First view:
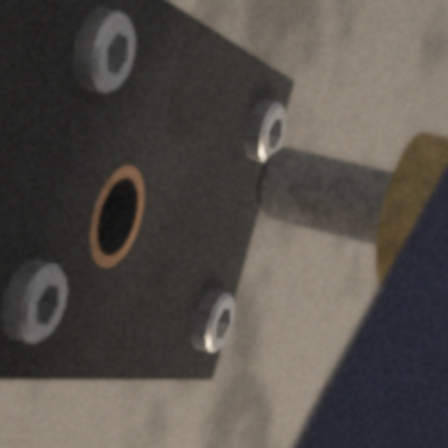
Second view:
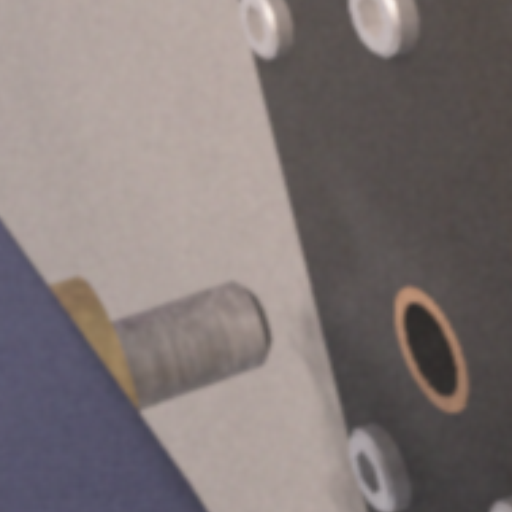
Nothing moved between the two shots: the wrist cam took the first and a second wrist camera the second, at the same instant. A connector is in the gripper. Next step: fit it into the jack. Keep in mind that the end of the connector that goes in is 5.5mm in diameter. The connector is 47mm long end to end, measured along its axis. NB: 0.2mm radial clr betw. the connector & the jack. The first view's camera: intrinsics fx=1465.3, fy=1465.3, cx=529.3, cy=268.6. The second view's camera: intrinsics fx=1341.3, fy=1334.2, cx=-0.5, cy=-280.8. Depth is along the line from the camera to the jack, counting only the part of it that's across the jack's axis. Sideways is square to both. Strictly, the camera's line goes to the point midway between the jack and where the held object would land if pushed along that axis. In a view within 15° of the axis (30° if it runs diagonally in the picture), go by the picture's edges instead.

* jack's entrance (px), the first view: [117, 216]
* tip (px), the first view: [267, 180]
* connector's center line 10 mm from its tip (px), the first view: [394, 210]
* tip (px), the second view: [257, 319]
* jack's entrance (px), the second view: [430, 348]
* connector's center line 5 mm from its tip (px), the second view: [189, 342]
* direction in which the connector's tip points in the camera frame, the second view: [0.94, -0.19, 0.28]
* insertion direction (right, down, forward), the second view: [0.95, -0.15, 0.29]
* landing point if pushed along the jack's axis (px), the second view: [373, 282]
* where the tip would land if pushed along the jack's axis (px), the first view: [156, 151]

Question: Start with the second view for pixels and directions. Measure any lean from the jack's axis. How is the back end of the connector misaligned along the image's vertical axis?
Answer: Tilted down

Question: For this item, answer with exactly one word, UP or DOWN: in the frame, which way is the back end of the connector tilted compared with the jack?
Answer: DOWN

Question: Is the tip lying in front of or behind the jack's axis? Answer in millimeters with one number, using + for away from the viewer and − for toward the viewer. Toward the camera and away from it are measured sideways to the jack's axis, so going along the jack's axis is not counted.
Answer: 4.2

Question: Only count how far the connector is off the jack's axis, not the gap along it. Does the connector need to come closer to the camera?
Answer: Yes.

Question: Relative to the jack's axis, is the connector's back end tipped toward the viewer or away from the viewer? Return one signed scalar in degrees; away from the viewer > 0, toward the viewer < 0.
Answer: 1

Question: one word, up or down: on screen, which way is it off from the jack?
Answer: up
